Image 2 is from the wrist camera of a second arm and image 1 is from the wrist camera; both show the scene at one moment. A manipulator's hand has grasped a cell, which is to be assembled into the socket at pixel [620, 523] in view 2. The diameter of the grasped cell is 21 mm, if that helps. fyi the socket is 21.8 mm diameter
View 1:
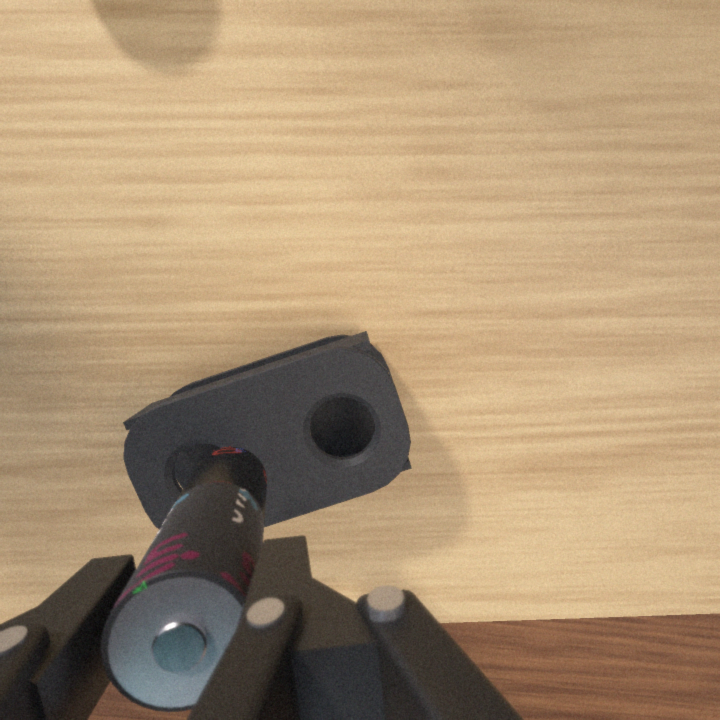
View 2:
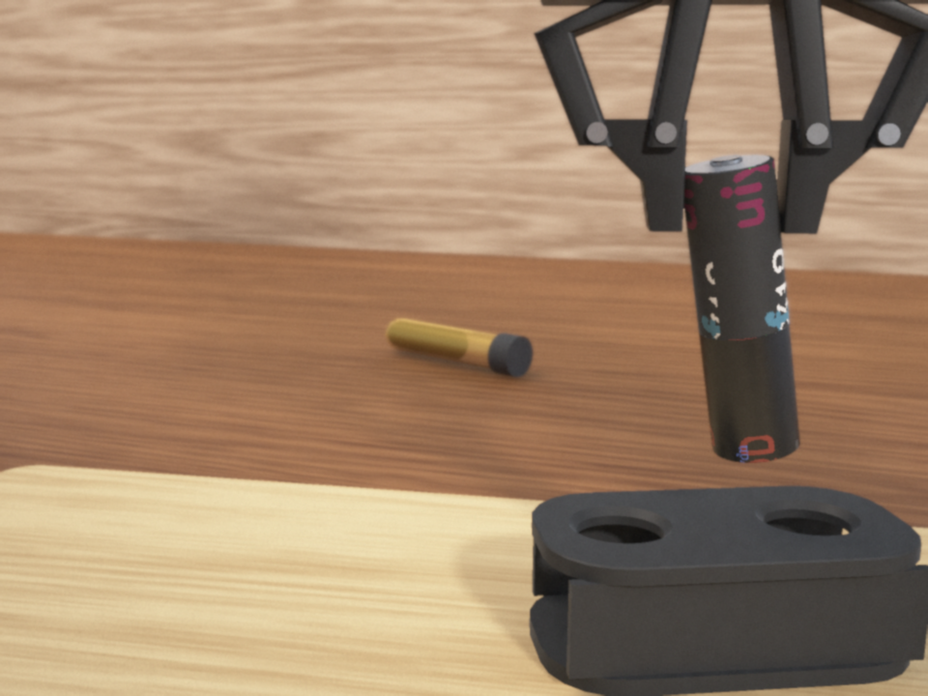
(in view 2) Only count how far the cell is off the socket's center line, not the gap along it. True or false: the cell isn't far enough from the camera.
False
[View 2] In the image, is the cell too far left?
No
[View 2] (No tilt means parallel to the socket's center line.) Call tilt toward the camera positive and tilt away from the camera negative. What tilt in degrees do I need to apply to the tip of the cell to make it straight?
+7.3°
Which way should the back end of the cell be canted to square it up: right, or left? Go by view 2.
It should be canted right.
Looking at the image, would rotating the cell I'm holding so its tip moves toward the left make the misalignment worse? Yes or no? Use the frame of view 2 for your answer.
No
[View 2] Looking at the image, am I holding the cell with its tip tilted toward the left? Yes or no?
No
